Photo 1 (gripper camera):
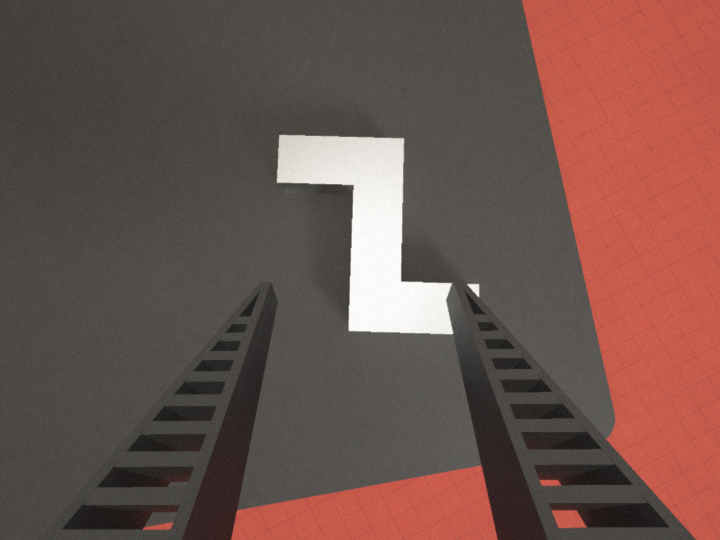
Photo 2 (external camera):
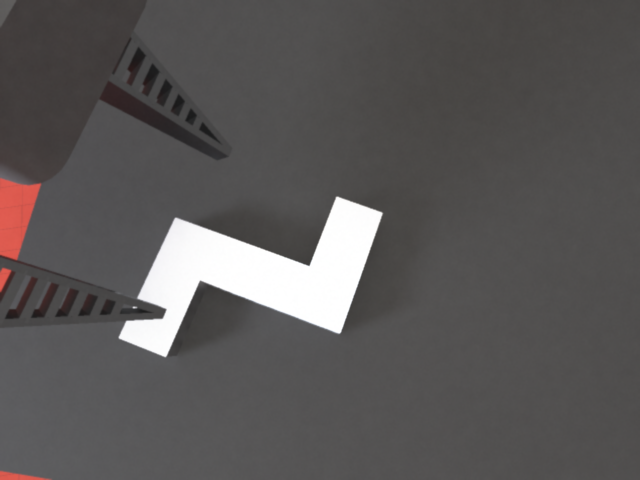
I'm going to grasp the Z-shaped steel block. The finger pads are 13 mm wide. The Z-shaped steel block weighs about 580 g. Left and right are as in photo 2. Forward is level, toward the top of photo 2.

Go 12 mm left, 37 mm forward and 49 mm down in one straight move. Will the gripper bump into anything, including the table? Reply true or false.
true
